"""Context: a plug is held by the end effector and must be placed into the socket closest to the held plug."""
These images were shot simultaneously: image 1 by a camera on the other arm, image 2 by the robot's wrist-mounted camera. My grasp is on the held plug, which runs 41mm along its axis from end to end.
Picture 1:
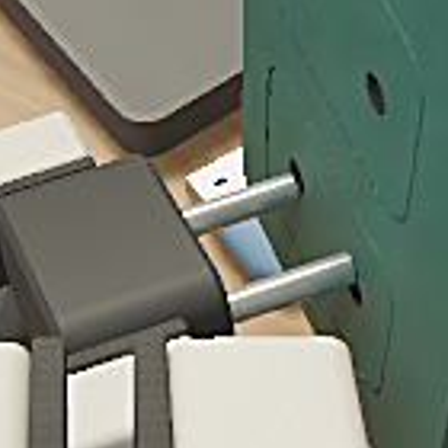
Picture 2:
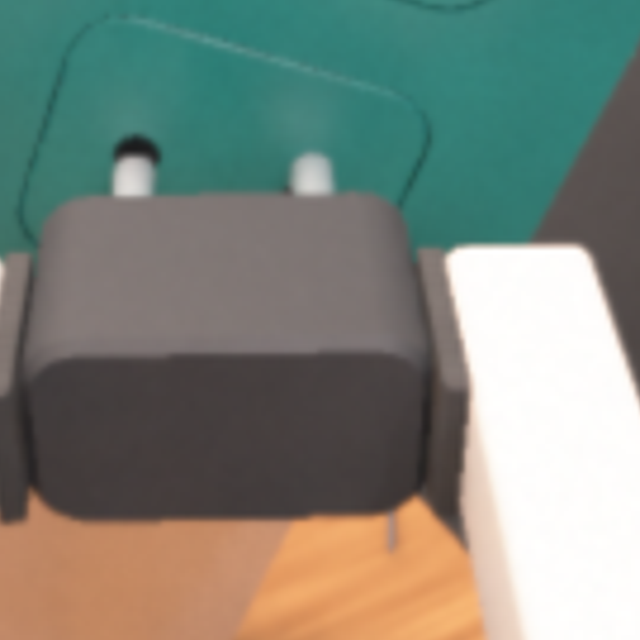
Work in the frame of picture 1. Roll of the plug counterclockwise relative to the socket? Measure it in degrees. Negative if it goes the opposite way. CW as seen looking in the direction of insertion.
19

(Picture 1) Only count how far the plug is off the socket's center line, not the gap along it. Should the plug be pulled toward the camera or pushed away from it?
pushed

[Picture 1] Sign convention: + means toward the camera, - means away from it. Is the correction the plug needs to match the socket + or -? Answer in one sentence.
The correction is -.

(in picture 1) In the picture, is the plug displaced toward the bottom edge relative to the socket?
No

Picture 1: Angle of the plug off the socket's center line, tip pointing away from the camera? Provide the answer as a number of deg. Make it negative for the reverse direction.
0
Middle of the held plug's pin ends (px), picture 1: [323, 225]
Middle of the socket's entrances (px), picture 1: [324, 230]
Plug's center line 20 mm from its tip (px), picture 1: [183, 273]
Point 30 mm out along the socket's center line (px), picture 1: [113, 302]
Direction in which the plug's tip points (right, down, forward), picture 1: [0.94, -0.31, 0.15]
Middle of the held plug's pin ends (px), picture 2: [223, 169]
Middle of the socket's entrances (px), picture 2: [220, 178]
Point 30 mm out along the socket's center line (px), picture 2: [223, 365]
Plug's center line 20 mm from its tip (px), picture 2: [225, 287]
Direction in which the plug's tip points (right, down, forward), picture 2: [-0.01, -0.54, 0.84]
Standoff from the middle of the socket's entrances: 0.1 mm
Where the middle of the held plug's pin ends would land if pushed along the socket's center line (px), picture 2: [223, 169]
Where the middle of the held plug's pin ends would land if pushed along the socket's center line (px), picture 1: [324, 225]

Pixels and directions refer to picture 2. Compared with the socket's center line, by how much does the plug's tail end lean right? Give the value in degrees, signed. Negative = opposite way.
0
